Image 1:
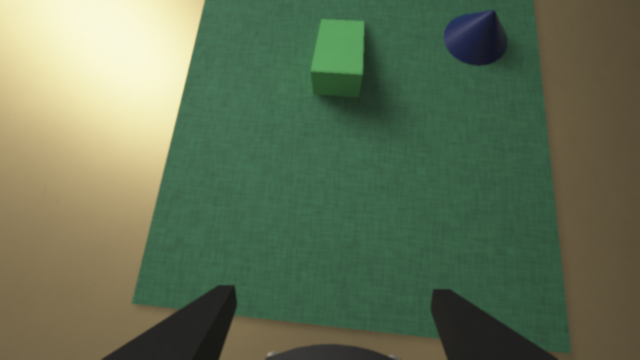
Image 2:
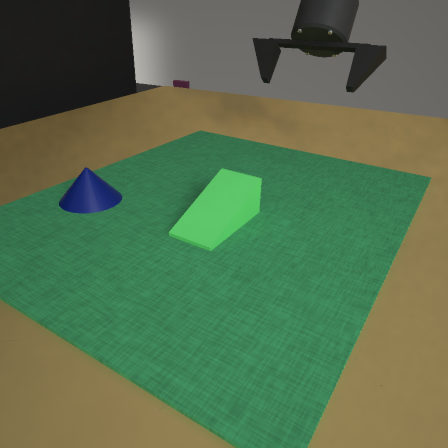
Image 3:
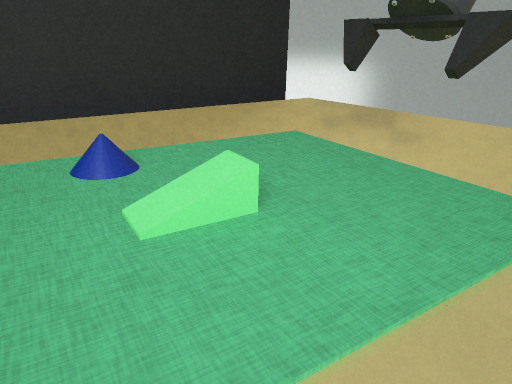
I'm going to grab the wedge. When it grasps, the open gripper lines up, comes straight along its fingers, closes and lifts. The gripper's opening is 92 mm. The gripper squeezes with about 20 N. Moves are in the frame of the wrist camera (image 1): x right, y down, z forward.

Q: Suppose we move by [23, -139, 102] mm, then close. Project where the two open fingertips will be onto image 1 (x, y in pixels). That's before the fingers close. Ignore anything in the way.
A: [299, 78] and [412, 77]

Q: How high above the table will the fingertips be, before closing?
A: 23 mm

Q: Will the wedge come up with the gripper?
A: Yes.

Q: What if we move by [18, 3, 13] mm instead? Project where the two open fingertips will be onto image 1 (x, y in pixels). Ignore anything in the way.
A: [277, 291] and [456, 294]

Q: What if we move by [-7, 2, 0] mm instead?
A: [220, 298] and [415, 302]
